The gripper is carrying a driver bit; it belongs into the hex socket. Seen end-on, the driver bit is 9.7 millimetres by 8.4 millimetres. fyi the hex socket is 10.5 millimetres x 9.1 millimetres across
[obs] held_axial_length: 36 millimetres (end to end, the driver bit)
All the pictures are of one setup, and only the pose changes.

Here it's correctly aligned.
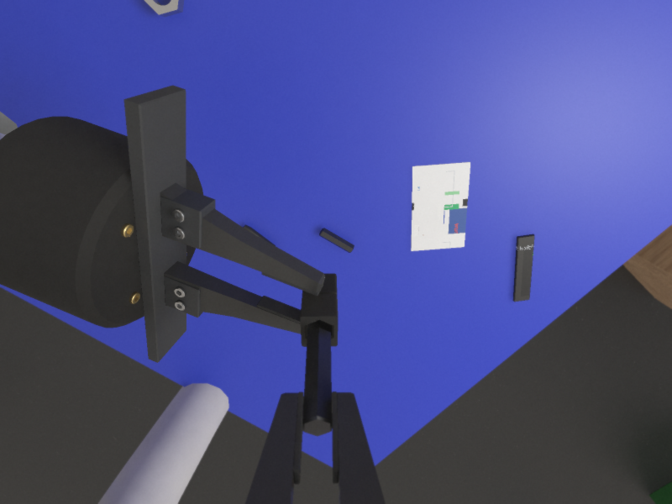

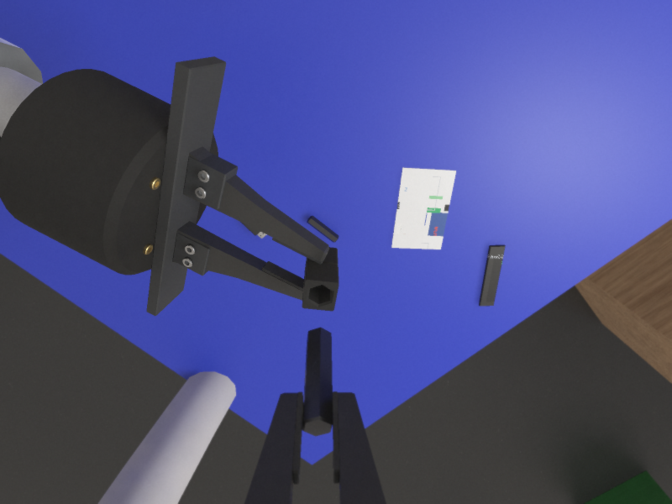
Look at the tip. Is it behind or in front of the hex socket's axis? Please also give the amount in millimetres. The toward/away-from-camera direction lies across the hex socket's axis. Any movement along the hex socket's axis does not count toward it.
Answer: In front, 0.1 mm
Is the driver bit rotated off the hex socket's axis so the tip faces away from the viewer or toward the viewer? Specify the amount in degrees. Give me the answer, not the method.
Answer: 0°
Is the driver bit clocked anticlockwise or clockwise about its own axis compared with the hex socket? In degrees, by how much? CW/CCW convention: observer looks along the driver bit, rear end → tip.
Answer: 0°
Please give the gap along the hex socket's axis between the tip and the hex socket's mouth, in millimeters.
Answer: 22.3 mm

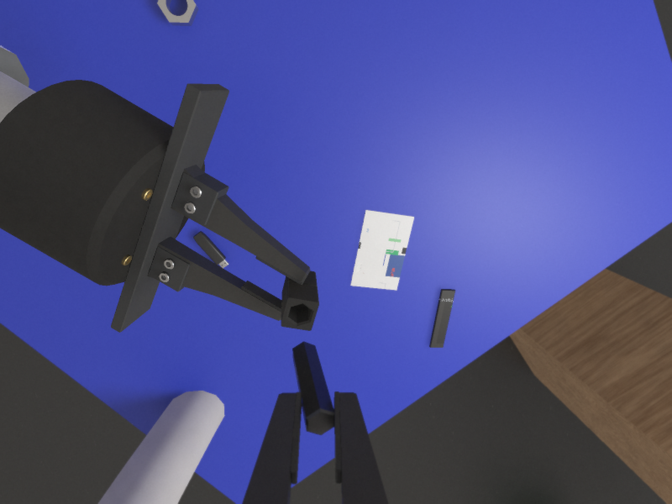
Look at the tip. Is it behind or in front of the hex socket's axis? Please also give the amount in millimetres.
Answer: In front, 1.6 mm
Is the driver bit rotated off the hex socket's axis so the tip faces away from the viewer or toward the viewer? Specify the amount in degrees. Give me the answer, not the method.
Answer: Away, 8°
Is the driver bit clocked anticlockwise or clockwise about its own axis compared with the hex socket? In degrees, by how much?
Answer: Anticlockwise, 15°
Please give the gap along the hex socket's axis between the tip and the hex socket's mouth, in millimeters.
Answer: 24.9 mm

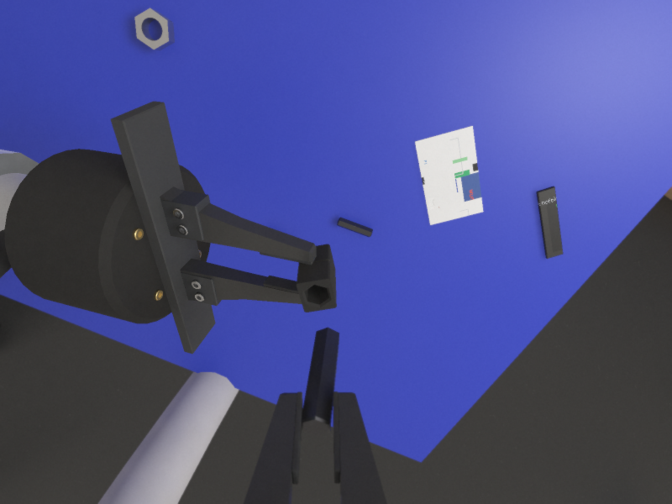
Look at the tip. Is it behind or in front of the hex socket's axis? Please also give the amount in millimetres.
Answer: Behind, 2.4 mm
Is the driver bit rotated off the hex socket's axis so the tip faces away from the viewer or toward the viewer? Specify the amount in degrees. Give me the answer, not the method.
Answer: Toward, 1°
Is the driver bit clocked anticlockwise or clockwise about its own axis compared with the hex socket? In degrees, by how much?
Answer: Clockwise, 12°
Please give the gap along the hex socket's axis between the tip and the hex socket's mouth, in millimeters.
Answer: 19.4 mm

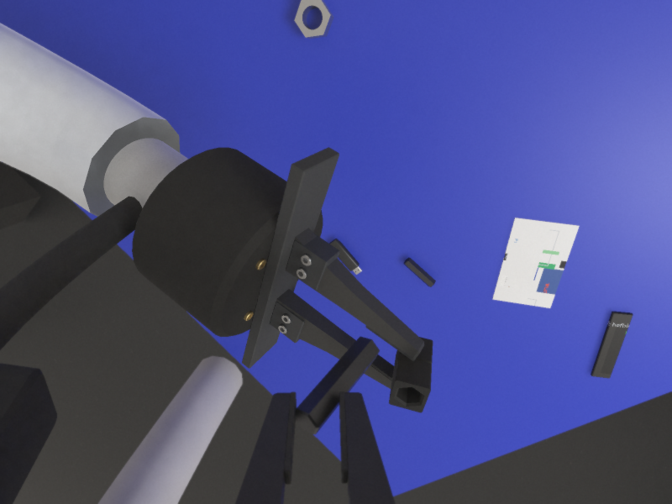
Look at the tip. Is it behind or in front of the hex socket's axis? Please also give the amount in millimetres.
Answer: In front, 26.5 mm
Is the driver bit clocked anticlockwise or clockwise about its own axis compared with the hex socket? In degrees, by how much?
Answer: Clockwise, 10°
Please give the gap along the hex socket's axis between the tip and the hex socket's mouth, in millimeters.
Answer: 3.3 mm

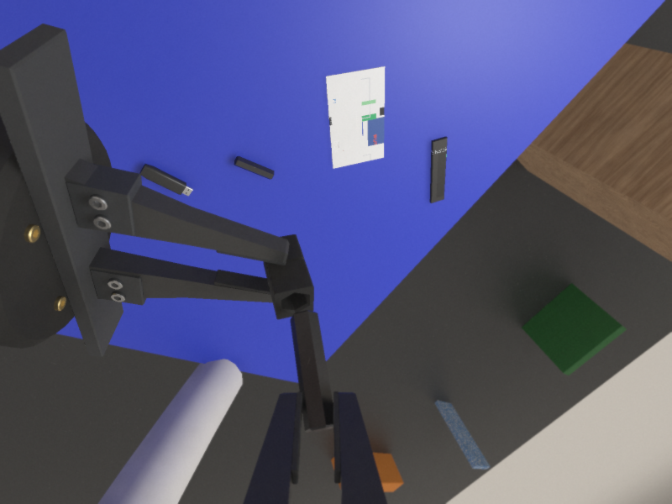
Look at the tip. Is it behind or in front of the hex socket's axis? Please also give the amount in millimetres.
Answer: Behind, 0.3 mm
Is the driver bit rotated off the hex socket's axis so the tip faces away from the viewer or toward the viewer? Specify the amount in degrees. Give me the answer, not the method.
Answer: Toward, 13°
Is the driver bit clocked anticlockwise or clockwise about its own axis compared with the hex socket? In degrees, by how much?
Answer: Clockwise, 14°
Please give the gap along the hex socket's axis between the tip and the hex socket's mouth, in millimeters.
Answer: 5.3 mm

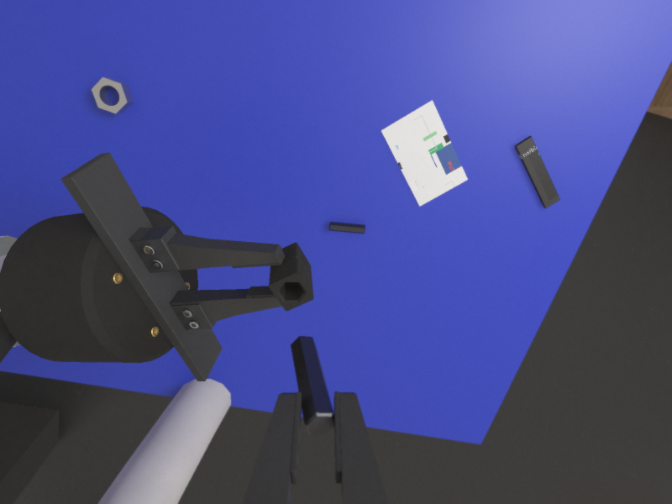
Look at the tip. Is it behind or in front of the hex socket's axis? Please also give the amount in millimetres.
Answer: Behind, 5.4 mm
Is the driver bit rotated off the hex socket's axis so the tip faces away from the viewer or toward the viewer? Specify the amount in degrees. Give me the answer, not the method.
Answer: Away, 4°
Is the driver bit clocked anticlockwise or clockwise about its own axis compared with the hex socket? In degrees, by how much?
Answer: Clockwise, 11°
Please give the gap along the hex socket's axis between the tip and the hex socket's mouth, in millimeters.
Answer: 25.2 mm

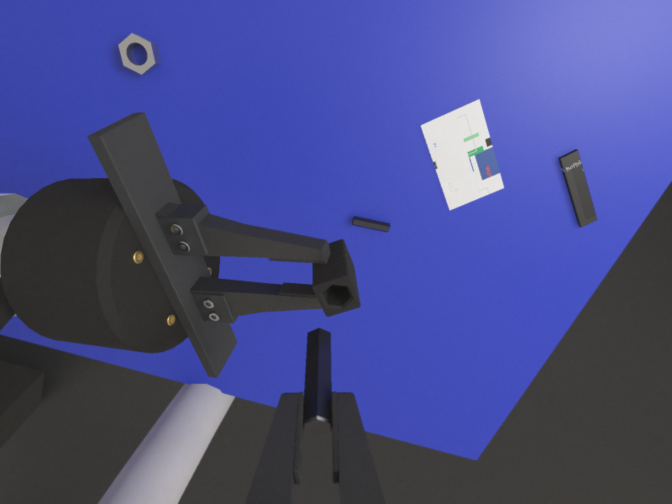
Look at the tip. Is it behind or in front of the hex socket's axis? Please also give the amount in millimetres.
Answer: Behind, 12.7 mm
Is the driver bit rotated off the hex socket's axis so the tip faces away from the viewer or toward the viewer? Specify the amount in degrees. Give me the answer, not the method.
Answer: Toward, 2°
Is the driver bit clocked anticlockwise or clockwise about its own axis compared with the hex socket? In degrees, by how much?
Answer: Clockwise, 20°
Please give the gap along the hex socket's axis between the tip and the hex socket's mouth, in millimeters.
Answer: 6.0 mm
